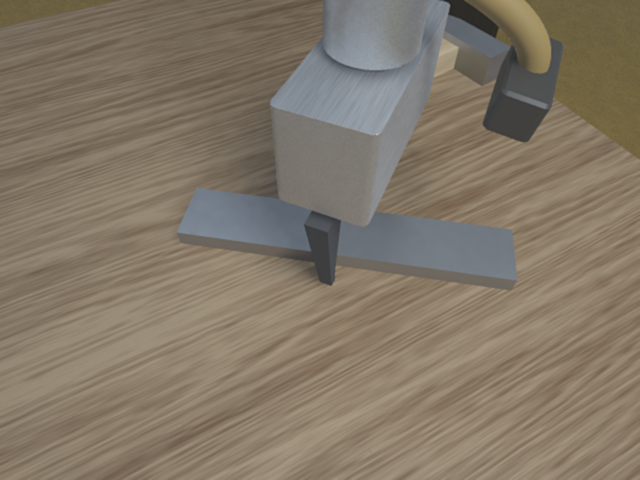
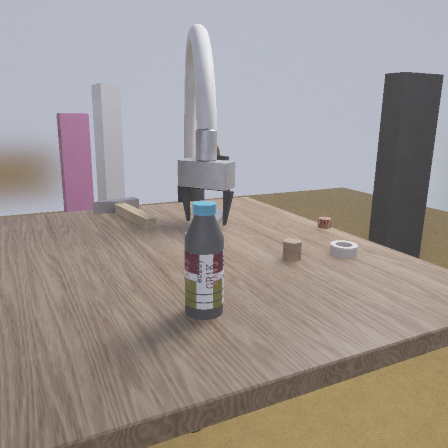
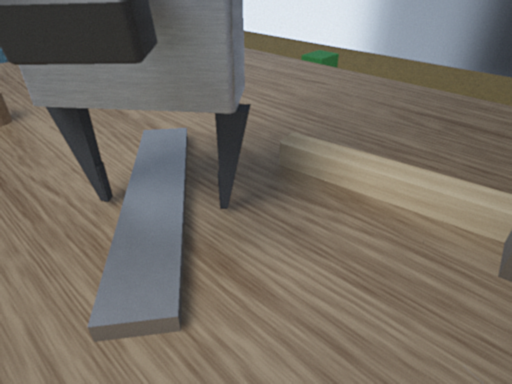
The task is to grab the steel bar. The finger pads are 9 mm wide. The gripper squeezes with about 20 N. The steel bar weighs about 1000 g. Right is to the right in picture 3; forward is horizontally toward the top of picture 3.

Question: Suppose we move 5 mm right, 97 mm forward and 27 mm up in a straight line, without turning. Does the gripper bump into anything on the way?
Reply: No.
